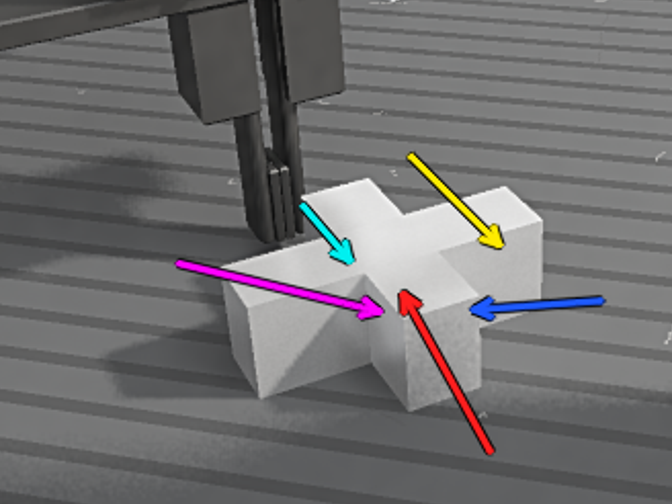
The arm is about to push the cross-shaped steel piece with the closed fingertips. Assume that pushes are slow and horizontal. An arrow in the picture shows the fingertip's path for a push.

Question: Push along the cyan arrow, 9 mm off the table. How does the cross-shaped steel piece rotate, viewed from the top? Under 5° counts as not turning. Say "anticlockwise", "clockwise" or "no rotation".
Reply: no rotation
